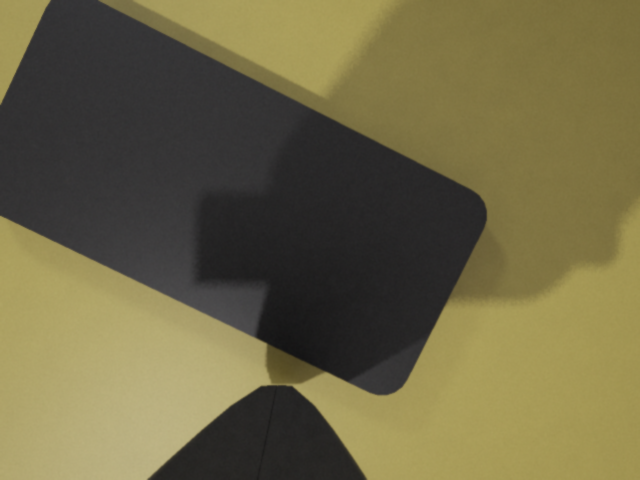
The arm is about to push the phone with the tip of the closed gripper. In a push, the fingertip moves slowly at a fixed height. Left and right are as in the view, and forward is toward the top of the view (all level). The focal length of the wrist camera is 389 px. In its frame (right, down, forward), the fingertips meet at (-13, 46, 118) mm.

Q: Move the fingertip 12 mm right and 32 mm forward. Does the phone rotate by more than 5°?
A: Yes

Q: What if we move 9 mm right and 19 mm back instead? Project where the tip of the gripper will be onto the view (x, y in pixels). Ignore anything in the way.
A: (306, 452)

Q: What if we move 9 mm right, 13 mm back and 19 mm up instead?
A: (307, 470)
